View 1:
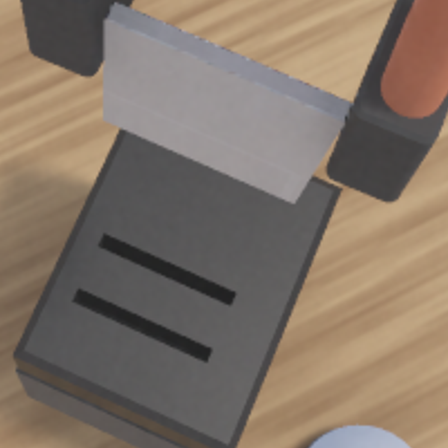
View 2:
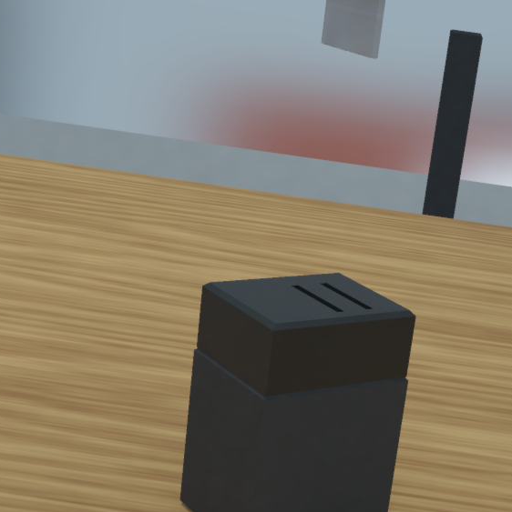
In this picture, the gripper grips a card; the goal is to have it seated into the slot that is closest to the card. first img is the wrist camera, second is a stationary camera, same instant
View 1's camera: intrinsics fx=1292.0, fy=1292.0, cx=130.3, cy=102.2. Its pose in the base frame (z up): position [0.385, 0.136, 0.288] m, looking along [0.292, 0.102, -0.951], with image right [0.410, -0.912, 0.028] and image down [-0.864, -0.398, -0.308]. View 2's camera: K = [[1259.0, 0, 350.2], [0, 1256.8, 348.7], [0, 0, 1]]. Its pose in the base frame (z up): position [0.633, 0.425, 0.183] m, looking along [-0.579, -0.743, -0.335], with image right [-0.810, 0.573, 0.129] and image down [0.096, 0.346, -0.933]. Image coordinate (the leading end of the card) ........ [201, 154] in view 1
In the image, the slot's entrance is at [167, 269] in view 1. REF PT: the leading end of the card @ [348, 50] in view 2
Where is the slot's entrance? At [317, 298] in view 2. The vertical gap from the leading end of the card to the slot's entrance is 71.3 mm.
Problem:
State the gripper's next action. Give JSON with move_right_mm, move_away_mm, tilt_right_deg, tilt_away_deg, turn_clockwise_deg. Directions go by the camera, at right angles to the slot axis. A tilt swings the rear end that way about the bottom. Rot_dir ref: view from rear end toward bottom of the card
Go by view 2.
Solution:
{"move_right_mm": 0.0, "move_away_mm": 0.0, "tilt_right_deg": 0, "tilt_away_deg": 0, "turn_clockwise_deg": 0}
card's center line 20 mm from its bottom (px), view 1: [216, 100]
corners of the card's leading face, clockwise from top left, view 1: [110, 104], [300, 188], [293, 204], [102, 120]
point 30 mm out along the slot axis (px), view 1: [178, 231]
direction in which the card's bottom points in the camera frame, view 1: [-0.03, 0.31, 0.95]
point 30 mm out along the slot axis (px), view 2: [330, 198]
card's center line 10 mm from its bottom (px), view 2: [353, 13]
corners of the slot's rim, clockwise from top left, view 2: [291, 285], [298, 285], [344, 311], [337, 312]
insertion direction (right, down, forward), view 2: [-0.13, 0.93, 0.33]
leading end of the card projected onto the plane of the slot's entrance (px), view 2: [317, 298]
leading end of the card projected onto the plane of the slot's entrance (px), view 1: [167, 269]
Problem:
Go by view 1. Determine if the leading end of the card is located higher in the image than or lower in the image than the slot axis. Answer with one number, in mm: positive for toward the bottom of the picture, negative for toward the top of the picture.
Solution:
0
